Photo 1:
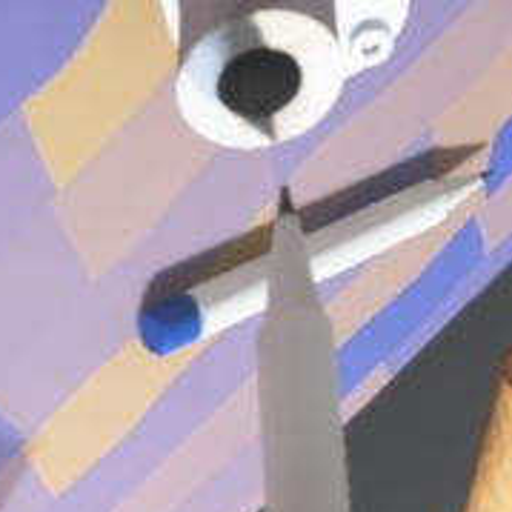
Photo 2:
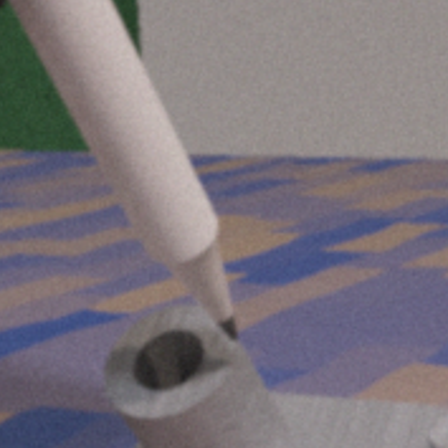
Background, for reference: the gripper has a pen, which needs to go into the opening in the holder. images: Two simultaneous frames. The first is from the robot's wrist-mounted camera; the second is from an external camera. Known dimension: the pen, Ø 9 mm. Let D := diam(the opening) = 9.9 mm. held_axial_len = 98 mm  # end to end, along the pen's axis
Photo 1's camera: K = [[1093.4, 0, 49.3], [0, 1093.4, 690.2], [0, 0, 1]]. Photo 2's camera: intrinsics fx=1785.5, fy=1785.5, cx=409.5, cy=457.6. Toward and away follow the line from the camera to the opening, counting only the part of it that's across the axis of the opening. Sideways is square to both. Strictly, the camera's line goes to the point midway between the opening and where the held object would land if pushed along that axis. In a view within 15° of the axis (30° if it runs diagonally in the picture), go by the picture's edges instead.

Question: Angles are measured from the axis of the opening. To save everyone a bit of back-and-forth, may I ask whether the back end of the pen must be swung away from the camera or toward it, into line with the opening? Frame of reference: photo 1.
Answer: Toward

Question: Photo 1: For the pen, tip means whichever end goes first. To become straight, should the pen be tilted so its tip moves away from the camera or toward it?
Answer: It should be tilted so its tip moves away from the camera.

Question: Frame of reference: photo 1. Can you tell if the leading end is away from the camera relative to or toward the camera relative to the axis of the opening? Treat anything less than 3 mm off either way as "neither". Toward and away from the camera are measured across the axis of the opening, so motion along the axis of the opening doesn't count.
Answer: away

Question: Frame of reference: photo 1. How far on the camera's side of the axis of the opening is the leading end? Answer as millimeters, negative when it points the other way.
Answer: -11
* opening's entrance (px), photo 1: [259, 84]
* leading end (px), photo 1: [284, 186]
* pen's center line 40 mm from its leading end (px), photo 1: [305, 491]
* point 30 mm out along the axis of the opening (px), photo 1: [270, 309]
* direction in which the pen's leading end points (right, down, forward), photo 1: [0.00, -0.96, 0.26]
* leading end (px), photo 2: [234, 338]
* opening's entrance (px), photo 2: [168, 360]
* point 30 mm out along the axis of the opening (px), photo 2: [68, 205]
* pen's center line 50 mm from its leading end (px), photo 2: [81, 40]
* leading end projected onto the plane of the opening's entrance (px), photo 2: [248, 360]
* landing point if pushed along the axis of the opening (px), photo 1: [282, 155]

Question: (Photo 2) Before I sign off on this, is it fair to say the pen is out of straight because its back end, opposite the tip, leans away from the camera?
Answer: No

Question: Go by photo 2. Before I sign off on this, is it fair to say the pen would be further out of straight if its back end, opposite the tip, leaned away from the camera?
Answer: No
